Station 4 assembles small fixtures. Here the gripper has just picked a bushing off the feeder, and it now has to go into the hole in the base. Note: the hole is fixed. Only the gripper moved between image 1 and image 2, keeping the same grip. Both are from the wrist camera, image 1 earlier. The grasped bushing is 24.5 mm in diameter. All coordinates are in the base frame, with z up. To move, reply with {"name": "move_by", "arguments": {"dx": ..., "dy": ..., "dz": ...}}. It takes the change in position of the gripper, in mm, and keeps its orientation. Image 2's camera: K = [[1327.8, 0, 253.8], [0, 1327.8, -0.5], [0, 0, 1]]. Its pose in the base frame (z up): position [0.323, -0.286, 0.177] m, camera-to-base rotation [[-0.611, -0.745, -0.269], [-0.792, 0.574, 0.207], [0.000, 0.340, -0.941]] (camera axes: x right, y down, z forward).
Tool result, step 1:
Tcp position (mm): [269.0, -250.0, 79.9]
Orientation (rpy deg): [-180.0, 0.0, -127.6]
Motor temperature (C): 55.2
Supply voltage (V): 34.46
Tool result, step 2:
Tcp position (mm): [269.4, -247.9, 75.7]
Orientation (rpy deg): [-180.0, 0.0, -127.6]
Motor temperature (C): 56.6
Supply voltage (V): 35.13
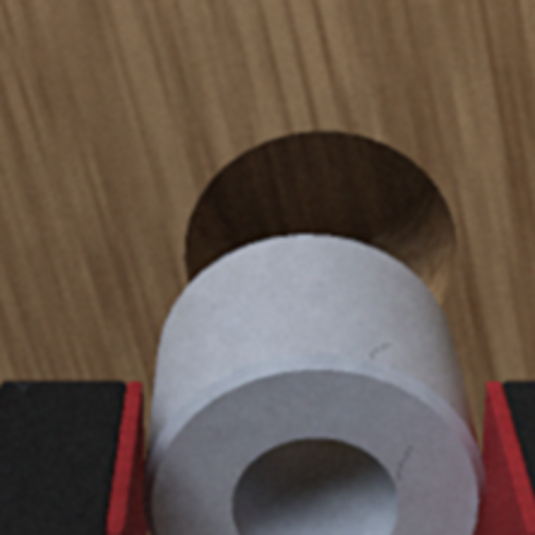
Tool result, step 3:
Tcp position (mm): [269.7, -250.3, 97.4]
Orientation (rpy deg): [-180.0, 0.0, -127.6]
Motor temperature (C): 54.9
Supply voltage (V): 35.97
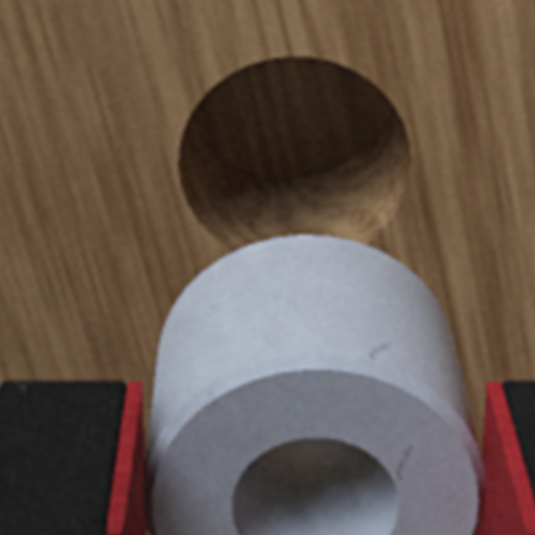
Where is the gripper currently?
[269.7, -250.3, 97.4]
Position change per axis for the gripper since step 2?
[0.3, -2.4, 21.7]
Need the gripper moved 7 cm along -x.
{"name": "move_by", "arguments": {"dx": -70.0, "dy": 0.0, "dz": 0.0}}
